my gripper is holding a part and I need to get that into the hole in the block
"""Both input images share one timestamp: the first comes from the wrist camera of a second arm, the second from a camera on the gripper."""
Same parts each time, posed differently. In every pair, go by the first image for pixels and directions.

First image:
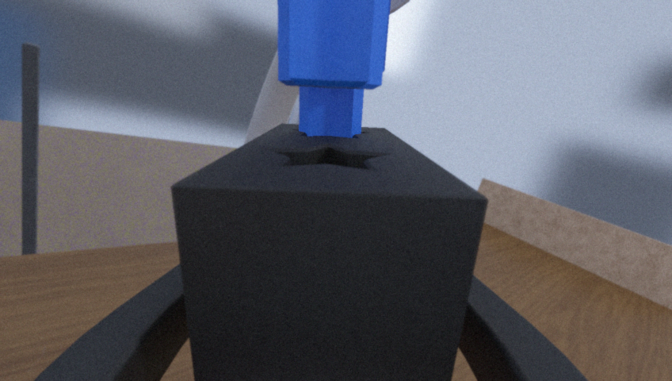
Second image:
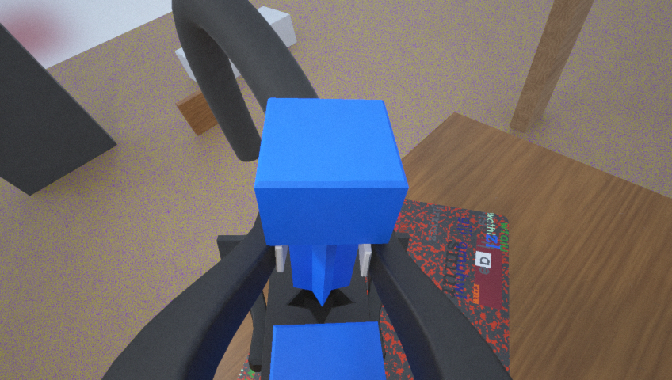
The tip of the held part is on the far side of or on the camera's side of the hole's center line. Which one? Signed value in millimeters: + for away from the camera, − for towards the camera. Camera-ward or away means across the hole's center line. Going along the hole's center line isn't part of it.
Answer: 0
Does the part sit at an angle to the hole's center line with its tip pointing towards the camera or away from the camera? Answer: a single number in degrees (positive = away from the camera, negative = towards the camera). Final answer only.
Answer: -0.5
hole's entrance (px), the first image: [327, 154]
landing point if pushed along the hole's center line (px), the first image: [327, 154]

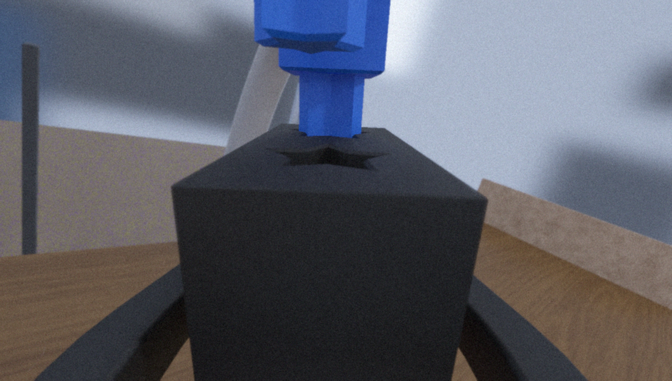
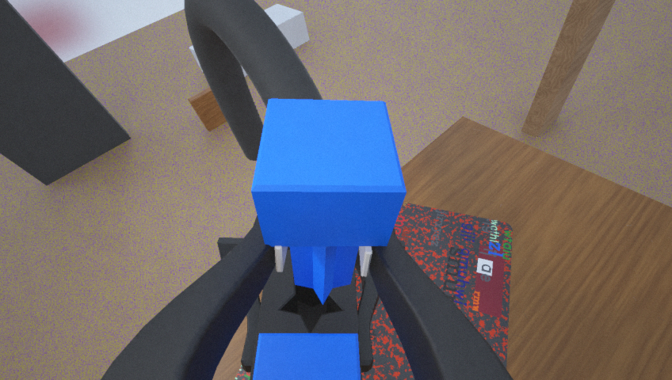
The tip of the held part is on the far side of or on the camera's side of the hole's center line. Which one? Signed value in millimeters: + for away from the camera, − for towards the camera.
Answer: -1
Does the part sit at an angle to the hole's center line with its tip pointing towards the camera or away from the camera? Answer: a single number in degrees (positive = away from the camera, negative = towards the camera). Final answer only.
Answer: -1.2
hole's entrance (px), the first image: [327, 154]
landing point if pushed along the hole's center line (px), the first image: [306, 155]

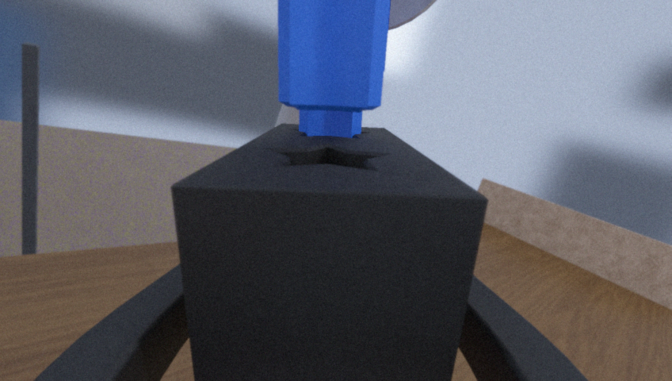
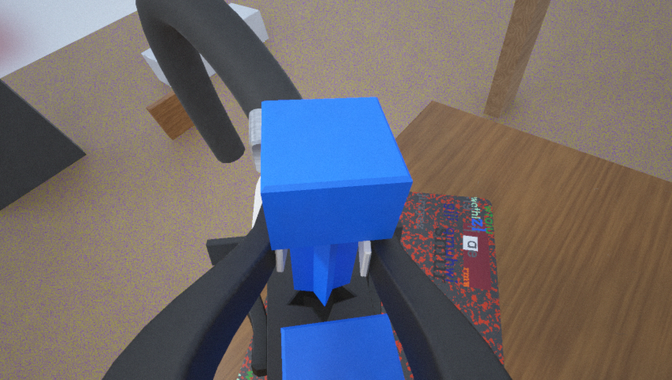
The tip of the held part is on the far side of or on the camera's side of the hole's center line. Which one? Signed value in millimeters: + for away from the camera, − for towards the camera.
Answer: 0
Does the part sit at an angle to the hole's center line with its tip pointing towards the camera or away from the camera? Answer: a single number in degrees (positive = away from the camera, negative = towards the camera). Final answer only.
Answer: 0.1
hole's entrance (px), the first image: [327, 154]
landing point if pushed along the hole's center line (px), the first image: [327, 155]
